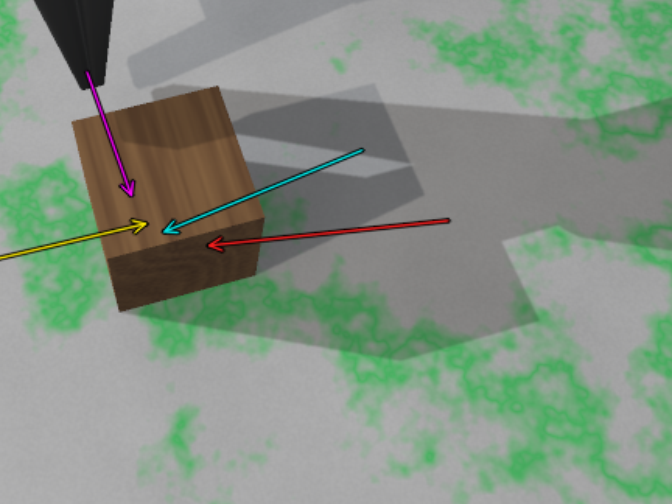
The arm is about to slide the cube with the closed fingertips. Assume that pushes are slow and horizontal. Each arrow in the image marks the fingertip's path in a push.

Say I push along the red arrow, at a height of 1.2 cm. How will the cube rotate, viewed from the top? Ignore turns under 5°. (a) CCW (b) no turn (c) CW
c
